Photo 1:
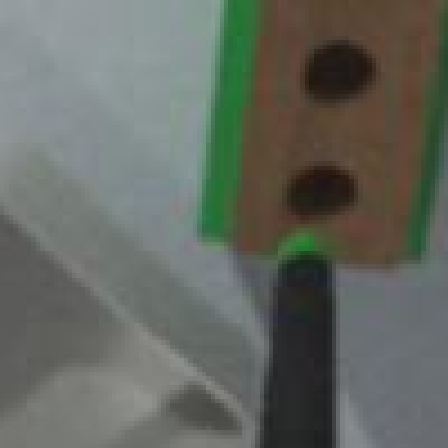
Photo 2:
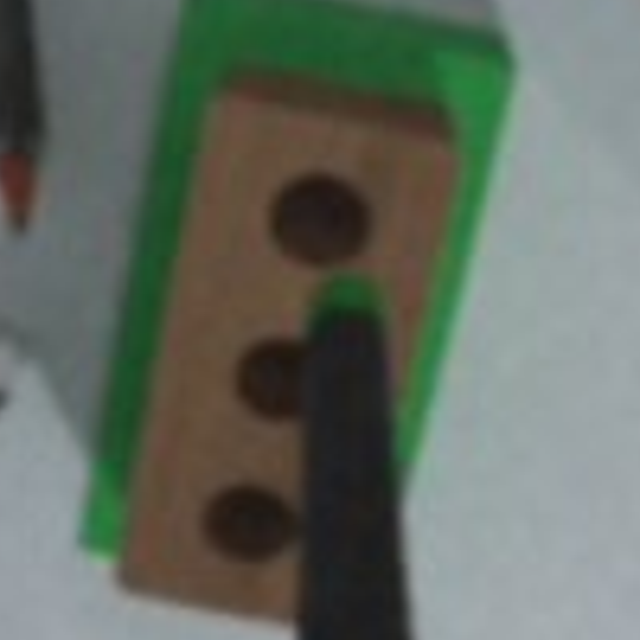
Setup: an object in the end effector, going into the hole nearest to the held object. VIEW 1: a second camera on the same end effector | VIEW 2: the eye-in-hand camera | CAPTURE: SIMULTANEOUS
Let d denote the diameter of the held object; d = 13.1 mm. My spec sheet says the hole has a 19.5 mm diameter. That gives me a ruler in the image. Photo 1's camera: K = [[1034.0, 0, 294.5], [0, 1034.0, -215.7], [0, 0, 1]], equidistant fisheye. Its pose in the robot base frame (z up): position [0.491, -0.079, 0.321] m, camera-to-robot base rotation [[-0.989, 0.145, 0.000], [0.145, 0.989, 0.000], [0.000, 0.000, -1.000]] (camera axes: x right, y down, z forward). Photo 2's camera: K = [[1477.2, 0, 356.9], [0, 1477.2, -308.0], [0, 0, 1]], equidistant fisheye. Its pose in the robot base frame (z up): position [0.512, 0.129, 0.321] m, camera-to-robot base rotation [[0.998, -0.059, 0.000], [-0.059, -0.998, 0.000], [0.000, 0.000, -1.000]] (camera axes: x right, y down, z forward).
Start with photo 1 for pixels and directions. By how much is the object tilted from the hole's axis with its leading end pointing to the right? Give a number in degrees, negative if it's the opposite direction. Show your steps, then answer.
Leading end at (305, 256)
50 mm back along its center line: (301, 356)
If it were straight, that would be at (308, 367)
The difference has a component of 6.0 px to the left
At about 5.3 px/mm, that's 6.0 / 5.3 = 1.1 mm
Its back end leans asin(1.1 / 50) = 1° that way, so its leading end points to the right
So: 1
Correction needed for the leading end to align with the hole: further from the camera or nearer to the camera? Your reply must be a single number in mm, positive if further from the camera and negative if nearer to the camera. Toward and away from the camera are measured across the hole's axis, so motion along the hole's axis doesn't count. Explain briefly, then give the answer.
Photo 1: leading end at (305, 256), hole at (322, 197)
Photo 2: leading end at (344, 305), hole at (319, 221)
Let g be the gap along the axis, d the offset away from photo 1's camera, and s the offset to the right in photo 1
s ≈ -4.9 mm
In photo 1 it looks 14.1 mm out along the axis: 0.39 g + 0.92 d + 0.02 s = 14.1
In photo 2 it looks 13.7 mm out along the axis: 0.35 g - 0.94 d + 0.03 s = 13.7
Solving: g = 37.9 mm, d = -0.6 mm
So: 0.6
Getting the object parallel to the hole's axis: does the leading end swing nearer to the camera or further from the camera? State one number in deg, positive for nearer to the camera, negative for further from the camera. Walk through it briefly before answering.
If it were straight, the object would be seen about 26° from end-on
It's seen about 23° from end-on
Its back end leans 26 - 23 = 3° nearer to the camera, so its leading end points further from the camera
So: 3
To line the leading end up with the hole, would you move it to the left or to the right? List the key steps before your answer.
Leading end at (305, 256), hole at (322, 197)
Gap along the axis ≈ 37.9 mm
Pushed straight in, it lands at (304, 196)
Its miss has a component of 18.4 px to the left
Scale that way ≈ 3.73 px/mm
Offset = 18.4 / 3.73 = 4.9 mm
So: Right
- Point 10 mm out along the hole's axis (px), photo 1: (323, 211)
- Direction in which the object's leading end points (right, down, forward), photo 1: [0.02, 0.05, 1.00]
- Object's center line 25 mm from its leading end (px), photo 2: (346, 380)
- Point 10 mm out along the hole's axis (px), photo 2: (318, 240)
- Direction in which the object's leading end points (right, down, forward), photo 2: [-0.02, -0.05, 1.00]
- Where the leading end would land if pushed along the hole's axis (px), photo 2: (346, 225)
